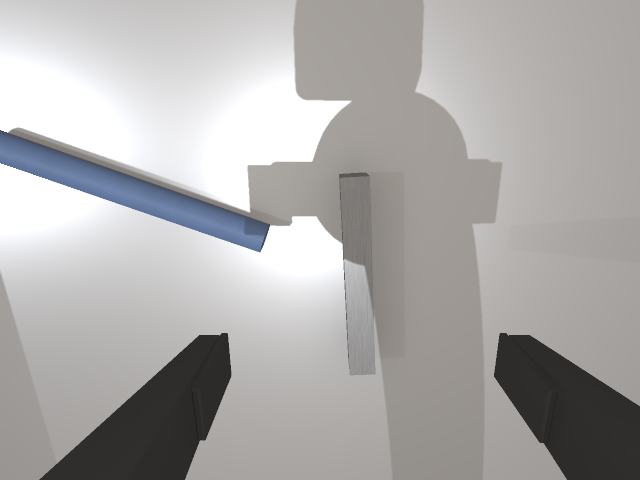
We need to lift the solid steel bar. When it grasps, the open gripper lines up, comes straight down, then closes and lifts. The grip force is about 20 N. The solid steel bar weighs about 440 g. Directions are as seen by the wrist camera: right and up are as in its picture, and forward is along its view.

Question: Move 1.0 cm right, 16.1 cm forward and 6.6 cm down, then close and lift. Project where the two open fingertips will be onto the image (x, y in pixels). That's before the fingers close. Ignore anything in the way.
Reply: [296, 376] and [405, 377]

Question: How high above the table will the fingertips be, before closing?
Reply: 0.8 cm

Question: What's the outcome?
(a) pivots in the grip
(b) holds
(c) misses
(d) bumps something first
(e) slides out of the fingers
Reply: c

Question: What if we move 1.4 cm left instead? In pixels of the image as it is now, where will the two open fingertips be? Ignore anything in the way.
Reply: [184, 354] and [449, 354]

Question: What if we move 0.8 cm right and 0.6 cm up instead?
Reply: [255, 335] and [521, 335]

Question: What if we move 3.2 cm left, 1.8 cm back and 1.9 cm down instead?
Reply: [90, 451] and [405, 453]

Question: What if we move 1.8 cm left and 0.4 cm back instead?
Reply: [166, 357] and [439, 358]

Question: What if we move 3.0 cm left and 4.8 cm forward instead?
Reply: [187, 321] and [373, 320]

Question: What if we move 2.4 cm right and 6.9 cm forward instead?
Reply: [313, 310] and [478, 310]
